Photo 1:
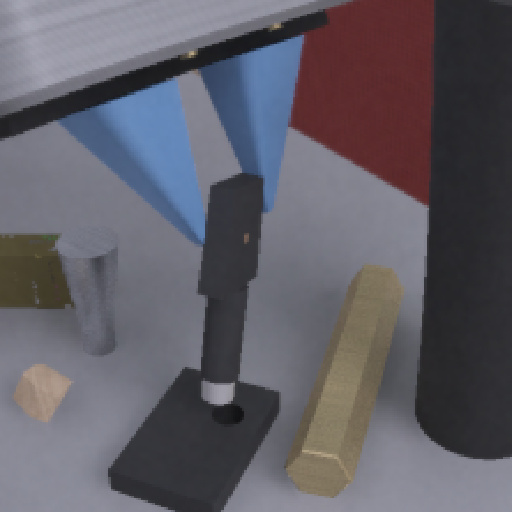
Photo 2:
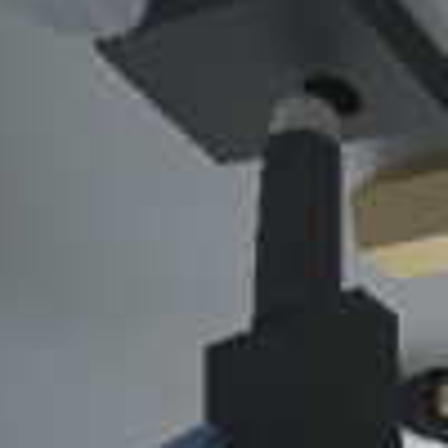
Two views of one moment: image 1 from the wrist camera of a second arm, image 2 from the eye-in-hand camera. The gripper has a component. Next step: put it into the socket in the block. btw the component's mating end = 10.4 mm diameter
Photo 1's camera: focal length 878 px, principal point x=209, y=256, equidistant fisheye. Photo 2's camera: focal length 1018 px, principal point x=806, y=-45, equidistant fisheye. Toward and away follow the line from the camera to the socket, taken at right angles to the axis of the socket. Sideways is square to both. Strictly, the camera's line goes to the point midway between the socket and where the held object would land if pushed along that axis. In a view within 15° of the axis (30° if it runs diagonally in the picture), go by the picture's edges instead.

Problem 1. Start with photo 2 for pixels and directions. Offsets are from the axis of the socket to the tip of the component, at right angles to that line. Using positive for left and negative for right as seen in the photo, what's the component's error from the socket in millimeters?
+3.1 mm

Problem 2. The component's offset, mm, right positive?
-3.1 mm

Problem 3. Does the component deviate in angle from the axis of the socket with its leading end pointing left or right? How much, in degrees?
11° left

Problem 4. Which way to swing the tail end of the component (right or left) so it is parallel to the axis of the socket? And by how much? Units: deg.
11° left

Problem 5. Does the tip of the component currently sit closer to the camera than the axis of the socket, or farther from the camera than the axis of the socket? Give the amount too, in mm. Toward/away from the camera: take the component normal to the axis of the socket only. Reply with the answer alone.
1.9 mm closer

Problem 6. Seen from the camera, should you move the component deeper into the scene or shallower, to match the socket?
Deeper

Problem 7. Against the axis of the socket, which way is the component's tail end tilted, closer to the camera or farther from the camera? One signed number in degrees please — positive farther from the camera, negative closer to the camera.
-13
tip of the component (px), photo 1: x=217, y=397
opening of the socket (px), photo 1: x=228, y=414
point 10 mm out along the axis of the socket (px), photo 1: x=228, y=391
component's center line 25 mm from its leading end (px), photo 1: x=224, y=325
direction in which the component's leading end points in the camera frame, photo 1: [-0.09, 0.95, 0.30]
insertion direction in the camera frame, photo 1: [0.03, 0.84, 0.53]
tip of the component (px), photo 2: x=305, y=118
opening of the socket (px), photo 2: x=332, y=96
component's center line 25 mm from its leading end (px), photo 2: x=299, y=249
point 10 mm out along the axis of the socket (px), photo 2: x=316, y=148
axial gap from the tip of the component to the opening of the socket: 6.7 mm
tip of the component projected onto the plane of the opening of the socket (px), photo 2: x=316, y=83
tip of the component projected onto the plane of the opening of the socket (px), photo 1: x=217, y=412

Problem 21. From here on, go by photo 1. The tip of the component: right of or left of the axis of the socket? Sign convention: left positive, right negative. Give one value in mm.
3.5

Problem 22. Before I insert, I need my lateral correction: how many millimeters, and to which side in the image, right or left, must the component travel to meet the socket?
3.5 mm, right
